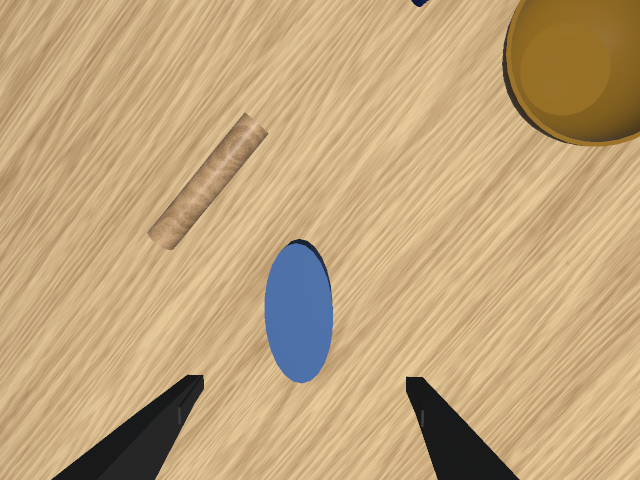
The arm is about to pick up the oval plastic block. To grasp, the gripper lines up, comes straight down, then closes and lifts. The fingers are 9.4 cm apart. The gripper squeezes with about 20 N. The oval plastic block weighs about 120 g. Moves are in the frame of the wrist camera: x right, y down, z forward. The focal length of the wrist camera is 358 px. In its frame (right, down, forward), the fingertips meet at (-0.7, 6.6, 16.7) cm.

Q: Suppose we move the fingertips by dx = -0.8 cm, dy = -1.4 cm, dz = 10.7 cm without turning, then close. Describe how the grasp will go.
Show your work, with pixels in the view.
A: Open fingertips: (239, 308) and (362, 309)
Their height above the table: 1.8 cm
Way in: clear.
The fingers overlap it by 1.4 cm from their tips.
Width at the pads: 4.9 cm
Once gripped, the pads press on it head-on.
Weight: about 120 g
Center of mass: (300, 308), 0.1 cm horizontally from the middle of where it's gripped
The pads can hold that.
Answer: It's held firmly, and lifts cleanly.
